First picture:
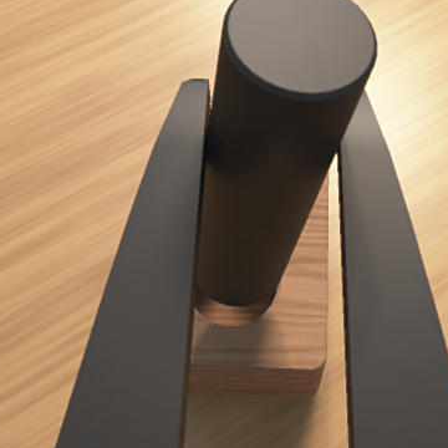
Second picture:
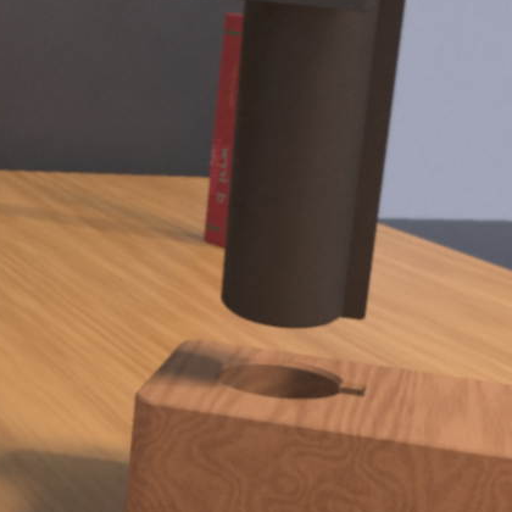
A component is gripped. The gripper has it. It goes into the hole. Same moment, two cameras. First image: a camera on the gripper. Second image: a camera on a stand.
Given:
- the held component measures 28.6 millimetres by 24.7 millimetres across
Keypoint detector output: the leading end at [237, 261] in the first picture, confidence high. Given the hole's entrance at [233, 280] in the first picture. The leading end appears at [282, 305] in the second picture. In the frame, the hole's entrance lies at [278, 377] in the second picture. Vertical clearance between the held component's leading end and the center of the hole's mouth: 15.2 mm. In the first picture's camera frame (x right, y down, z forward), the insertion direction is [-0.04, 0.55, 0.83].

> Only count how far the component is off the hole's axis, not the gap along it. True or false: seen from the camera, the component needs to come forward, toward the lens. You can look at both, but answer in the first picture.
False
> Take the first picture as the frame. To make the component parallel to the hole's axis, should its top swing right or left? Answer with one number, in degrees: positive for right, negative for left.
-7.9
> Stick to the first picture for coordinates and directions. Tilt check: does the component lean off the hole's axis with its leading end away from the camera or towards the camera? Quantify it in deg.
away, 1.2°
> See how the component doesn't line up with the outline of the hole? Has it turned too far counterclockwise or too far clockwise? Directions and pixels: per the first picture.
counterclockwise
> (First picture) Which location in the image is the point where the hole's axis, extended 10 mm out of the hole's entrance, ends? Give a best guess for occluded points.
[231, 267]
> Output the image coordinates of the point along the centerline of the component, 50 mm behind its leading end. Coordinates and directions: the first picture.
[263, 168]
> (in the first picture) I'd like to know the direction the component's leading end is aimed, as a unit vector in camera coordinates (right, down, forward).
[-0.18, 0.54, 0.82]
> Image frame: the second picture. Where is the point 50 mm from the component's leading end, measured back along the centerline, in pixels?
[308, 50]
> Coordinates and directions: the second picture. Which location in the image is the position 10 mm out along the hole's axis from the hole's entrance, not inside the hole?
[284, 329]
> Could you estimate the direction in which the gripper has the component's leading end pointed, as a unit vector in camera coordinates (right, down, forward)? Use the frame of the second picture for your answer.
[-0.09, 0.93, 0.37]
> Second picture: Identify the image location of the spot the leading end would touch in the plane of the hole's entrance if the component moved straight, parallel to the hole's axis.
[274, 379]
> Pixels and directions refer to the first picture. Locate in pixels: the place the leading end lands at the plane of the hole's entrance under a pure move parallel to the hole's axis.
[238, 283]
